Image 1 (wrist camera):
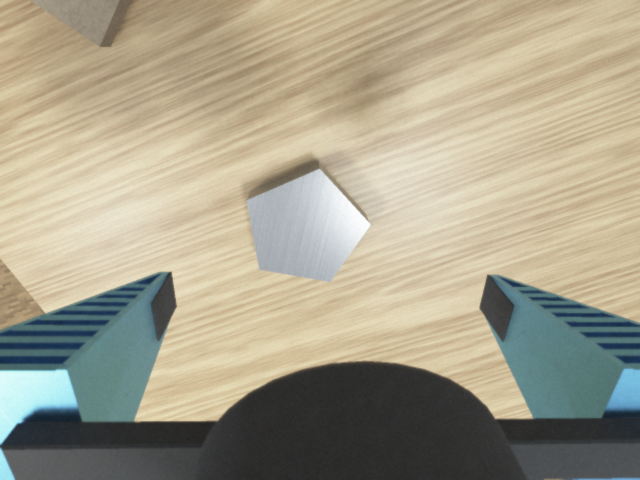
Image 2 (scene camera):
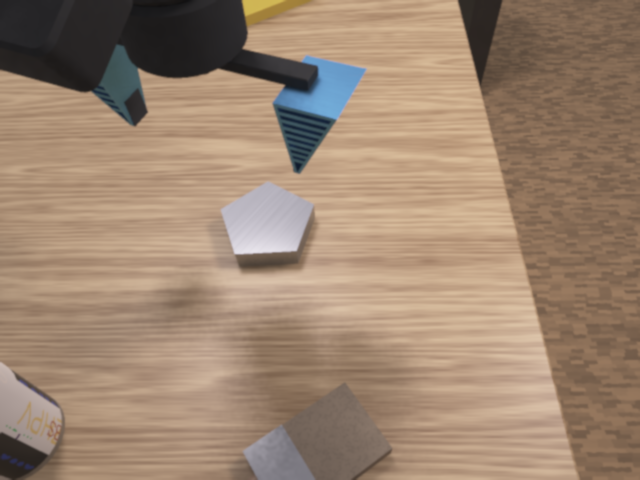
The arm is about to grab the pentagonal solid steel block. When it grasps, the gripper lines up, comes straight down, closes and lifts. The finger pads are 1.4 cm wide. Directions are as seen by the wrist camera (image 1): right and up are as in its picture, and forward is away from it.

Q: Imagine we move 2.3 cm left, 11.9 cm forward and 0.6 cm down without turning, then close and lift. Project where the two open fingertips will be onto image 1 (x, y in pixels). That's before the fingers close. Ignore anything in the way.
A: [207, 274] and [371, 276]

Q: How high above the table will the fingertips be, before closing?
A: 0.5 cm

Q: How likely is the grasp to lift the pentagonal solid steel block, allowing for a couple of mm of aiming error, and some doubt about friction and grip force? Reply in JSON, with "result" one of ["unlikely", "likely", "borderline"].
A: {"result": "unlikely"}

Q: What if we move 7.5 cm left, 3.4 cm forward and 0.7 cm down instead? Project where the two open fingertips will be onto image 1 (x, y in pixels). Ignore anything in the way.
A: [25, 296] and [275, 298]

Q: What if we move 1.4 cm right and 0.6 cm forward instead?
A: [222, 287] and [515, 289]

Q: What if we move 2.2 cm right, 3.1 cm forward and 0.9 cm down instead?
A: [255, 302] and [503, 303]

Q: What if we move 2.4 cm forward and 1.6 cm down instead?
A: [197, 322] and [458, 322]

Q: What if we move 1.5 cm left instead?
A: [129, 289] and [439, 291]

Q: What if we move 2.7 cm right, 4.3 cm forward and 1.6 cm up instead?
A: [271, 241] and [502, 244]

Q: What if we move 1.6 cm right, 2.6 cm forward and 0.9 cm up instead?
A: [239, 257] and [496, 260]
